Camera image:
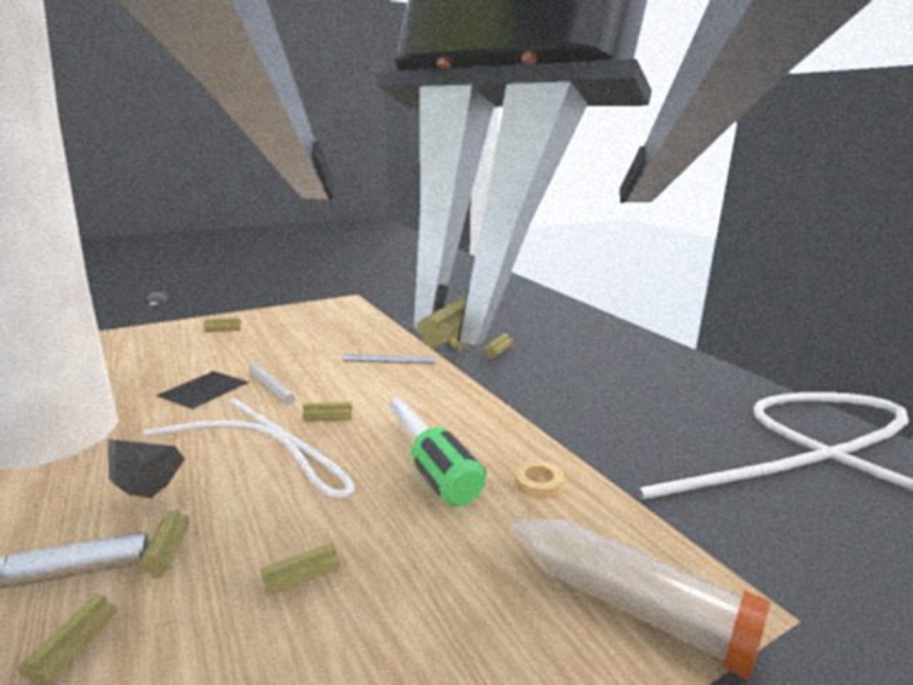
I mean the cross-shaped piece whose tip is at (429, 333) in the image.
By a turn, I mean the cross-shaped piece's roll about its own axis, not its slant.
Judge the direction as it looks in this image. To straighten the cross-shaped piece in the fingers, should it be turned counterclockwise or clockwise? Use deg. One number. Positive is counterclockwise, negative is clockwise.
+15
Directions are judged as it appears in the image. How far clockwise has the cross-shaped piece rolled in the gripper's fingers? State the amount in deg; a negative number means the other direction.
+15
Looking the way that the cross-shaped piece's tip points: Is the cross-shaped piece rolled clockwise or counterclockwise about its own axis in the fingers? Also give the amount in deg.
15° counterclockwise
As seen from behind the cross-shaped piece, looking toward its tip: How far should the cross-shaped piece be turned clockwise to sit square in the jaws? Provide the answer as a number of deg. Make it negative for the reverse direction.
+15
